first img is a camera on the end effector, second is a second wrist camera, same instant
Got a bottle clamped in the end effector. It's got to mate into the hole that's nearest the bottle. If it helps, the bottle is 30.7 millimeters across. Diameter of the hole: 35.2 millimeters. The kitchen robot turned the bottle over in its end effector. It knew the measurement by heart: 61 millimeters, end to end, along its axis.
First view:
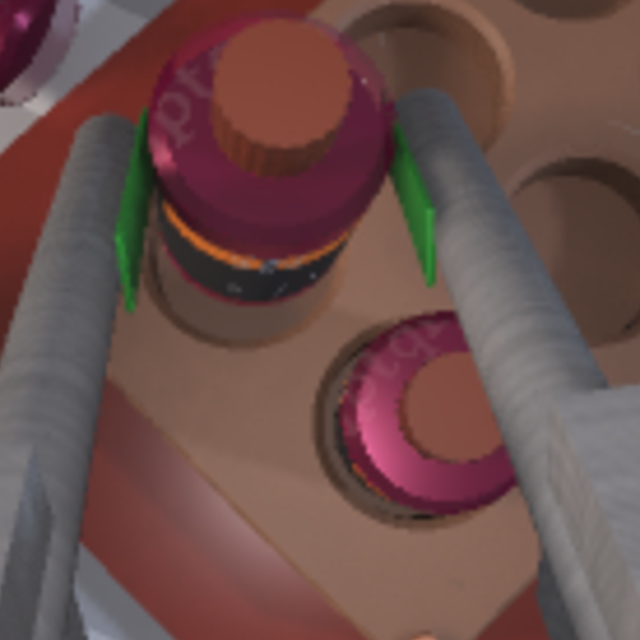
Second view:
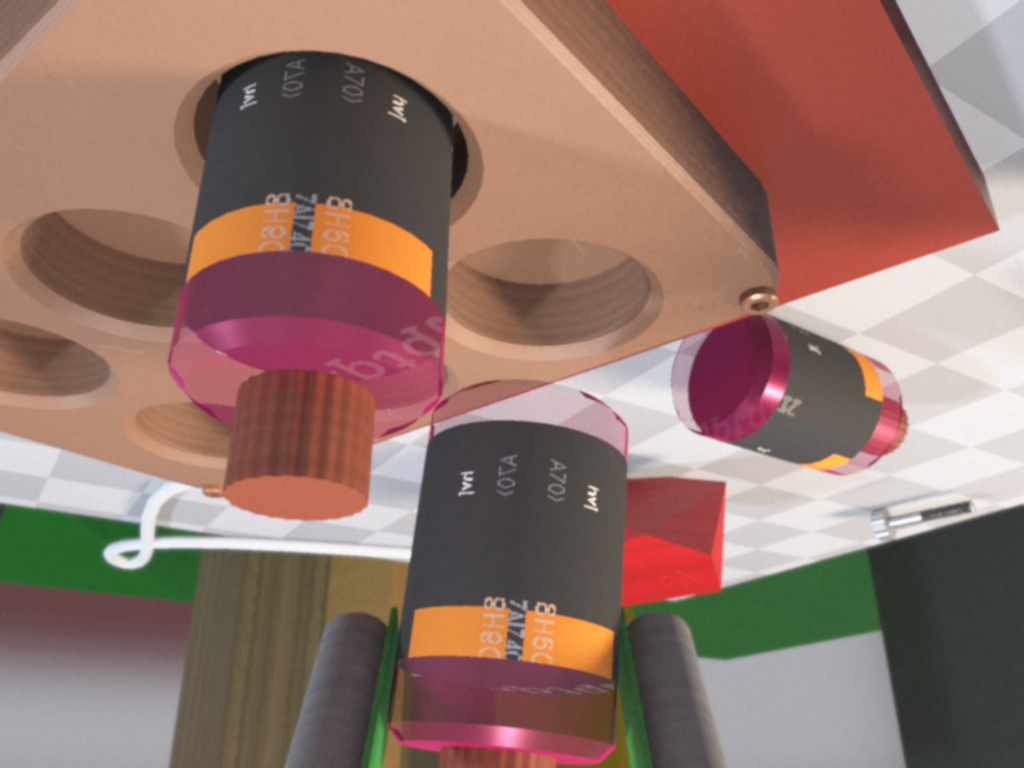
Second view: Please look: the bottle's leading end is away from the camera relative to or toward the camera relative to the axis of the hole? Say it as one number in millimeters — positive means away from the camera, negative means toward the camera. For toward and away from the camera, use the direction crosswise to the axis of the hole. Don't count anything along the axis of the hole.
-0.2
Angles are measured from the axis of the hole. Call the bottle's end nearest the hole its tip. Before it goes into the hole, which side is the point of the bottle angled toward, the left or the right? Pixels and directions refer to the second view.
It's angled toward the right.
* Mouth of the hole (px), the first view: (242, 243)
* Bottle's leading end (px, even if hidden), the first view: (252, 216)
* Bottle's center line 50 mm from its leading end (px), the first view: (275, 114)
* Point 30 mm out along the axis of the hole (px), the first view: (232, 202)
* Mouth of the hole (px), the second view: (545, 306)
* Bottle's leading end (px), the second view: (530, 417)
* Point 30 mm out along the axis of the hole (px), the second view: (548, 477)
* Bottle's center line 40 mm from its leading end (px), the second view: (505, 683)
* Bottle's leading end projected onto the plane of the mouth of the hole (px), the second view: (529, 306)
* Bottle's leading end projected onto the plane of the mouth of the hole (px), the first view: (256, 242)
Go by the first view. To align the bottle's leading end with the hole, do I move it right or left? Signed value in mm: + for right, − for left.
-2.6
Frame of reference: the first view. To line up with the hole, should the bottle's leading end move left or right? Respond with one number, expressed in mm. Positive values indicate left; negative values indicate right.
+2.6
